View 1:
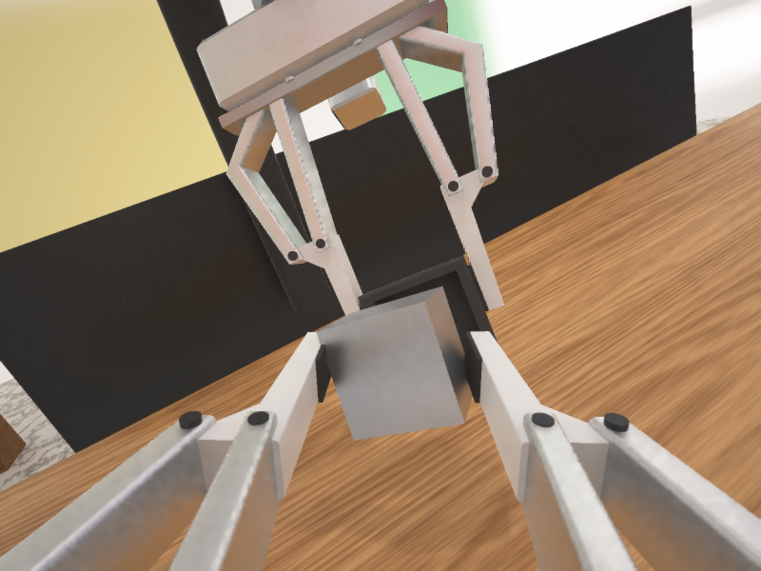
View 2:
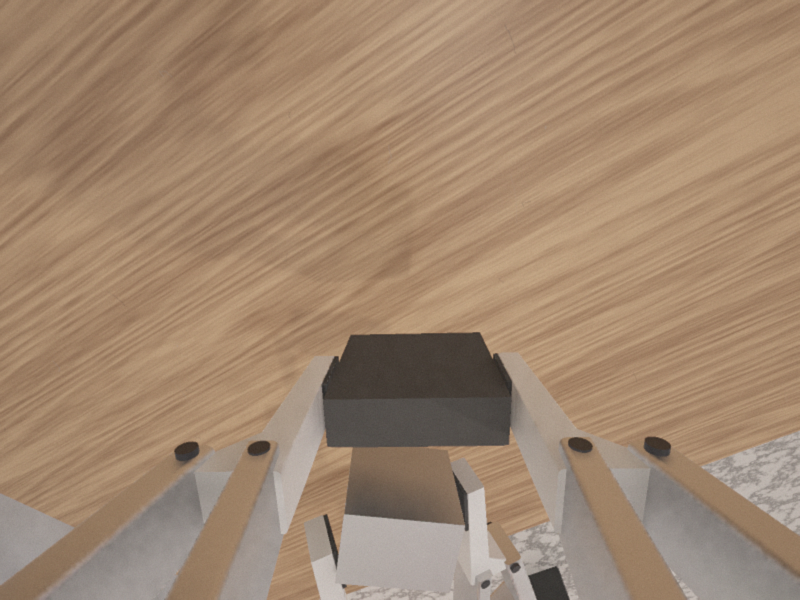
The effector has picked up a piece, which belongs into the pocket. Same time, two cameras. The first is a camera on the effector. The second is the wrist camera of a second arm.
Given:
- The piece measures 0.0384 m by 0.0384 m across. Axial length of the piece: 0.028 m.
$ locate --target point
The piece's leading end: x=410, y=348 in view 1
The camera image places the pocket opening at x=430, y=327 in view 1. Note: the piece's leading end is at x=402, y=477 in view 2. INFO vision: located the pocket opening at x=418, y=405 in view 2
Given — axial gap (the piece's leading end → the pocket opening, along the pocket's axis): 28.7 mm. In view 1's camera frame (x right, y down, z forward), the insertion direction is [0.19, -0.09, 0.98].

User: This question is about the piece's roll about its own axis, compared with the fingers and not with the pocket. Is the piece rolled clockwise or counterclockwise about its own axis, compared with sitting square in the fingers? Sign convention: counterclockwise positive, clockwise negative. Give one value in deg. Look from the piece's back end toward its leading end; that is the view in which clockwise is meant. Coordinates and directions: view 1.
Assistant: 19
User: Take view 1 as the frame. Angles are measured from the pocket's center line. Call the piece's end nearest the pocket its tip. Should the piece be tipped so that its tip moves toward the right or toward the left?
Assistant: Its tip should move toward the left.
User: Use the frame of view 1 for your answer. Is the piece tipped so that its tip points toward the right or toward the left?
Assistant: Its tip points toward the right.
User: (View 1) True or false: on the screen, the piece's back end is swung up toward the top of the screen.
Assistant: False
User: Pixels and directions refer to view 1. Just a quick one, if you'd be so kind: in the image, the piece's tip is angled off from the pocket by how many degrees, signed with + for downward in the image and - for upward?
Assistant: -4°
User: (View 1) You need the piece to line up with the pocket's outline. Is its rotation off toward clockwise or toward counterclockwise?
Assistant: It's off toward clockwise.
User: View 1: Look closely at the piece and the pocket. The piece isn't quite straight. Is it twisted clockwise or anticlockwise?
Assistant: clockwise
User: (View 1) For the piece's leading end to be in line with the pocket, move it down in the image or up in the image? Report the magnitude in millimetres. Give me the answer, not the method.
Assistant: 2.4 mm up
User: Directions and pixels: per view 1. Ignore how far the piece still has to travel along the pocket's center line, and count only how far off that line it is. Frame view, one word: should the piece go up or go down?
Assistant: up
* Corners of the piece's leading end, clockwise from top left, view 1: x=350, y=313, x=442, y=286, x=475, y=386, x=381, y=404
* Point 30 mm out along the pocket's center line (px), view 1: x=425, y=343
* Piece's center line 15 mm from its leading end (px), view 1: x=398, y=361
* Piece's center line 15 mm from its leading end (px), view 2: x=396, y=512
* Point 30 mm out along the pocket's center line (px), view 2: x=420, y=481
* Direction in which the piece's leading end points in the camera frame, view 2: [0.14, -0.95, -0.26]
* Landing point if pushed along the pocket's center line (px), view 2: x=400, y=406
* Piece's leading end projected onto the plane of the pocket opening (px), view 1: x=417, y=332
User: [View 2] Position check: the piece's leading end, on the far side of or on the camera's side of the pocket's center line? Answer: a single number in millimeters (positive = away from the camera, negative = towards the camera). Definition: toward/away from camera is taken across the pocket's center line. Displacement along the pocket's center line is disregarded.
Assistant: 0.2
